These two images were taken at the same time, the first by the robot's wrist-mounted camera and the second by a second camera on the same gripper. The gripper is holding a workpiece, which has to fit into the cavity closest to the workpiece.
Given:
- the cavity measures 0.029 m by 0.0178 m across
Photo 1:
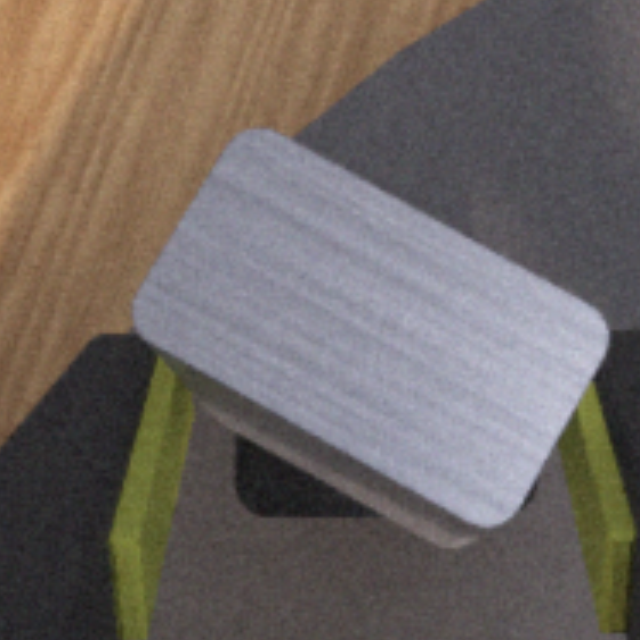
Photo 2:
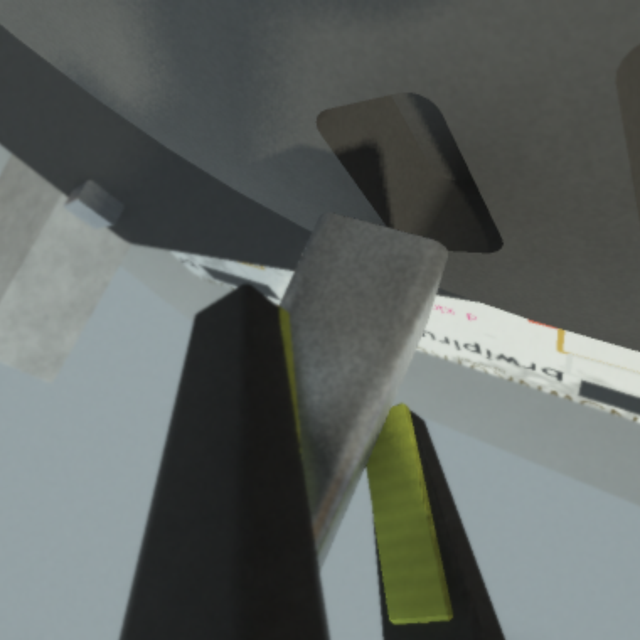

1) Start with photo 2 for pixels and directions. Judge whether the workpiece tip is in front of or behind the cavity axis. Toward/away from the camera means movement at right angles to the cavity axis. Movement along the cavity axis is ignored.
behind
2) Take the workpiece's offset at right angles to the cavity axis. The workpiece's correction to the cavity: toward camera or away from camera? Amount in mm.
Toward camera, 0.8 mm.
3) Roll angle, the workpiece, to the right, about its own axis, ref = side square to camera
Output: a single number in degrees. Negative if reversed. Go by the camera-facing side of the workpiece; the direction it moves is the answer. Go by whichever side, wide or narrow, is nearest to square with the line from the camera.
-9
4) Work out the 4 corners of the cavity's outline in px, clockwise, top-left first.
(305, 114), (428, 86), (509, 254), (402, 248)
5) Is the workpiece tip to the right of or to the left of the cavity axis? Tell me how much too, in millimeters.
right, 2.0 mm
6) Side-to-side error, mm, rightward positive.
2.0 mm
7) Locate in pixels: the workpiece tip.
(379, 277)
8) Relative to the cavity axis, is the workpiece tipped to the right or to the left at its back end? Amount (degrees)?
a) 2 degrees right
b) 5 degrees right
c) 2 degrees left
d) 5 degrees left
b
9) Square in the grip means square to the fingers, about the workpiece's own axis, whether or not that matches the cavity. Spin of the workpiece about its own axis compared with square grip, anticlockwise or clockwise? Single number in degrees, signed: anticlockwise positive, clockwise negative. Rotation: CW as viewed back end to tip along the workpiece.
-30
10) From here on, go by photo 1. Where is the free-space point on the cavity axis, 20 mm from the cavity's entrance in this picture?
(398, 382)
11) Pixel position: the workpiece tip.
(372, 409)
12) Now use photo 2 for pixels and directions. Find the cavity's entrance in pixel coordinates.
(412, 187)
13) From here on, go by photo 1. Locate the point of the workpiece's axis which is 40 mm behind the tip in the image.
(371, 334)
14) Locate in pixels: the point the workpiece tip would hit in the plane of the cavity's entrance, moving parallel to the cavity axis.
(366, 433)
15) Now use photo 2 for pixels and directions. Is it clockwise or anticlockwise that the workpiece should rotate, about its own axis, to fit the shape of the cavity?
anticlockwise
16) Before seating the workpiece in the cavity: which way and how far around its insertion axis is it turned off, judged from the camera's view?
clockwise 30°
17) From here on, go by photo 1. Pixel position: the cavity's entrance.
(386, 424)
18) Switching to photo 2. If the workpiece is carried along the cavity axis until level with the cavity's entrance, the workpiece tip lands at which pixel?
(423, 196)
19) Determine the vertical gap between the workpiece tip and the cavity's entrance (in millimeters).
12.6 mm
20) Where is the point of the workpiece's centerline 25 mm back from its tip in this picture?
(305, 447)
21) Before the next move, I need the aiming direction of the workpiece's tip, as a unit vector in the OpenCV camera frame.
[0.41, -0.91, 0.06]
